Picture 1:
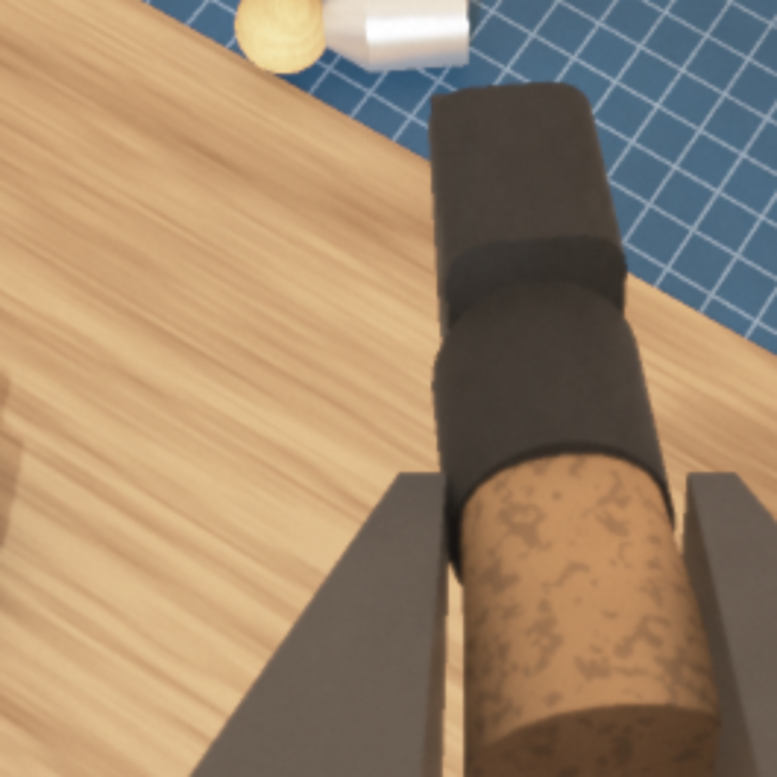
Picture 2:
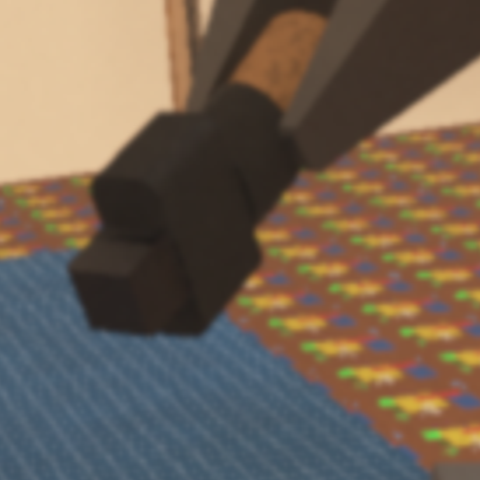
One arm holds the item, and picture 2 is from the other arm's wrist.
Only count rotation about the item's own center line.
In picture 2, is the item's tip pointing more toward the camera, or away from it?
toward
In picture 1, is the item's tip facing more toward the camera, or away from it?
away
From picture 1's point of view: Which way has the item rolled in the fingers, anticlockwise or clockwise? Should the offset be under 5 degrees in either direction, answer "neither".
neither
